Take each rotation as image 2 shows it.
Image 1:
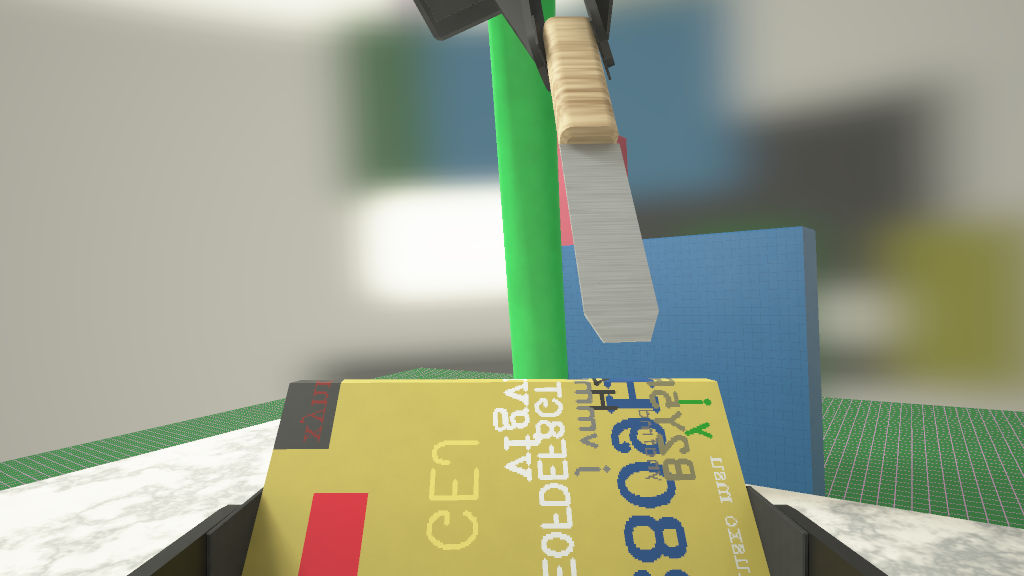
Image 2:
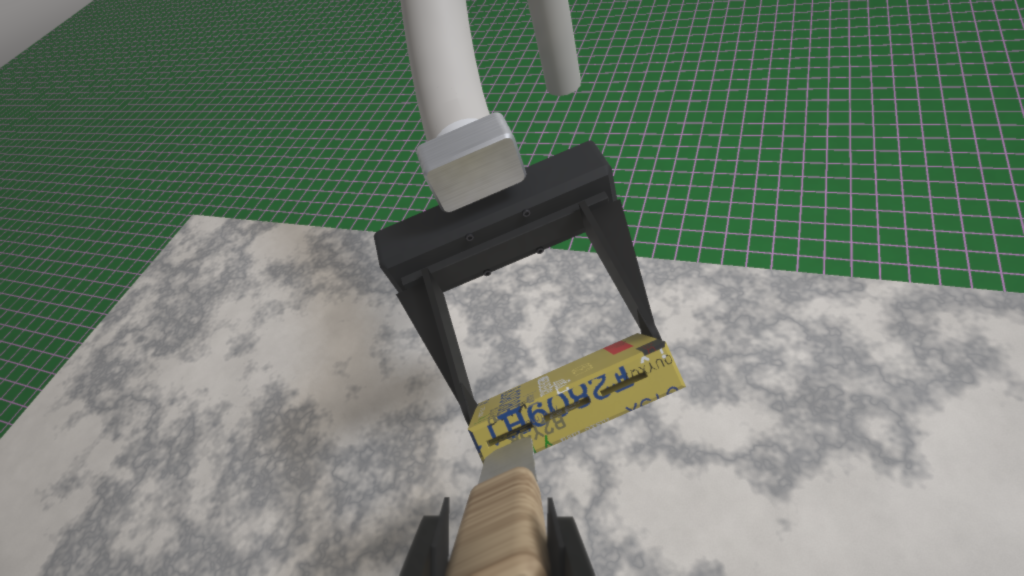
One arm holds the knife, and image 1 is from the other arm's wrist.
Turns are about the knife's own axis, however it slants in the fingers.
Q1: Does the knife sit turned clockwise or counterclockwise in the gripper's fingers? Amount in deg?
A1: 24 degrees counterclockwise
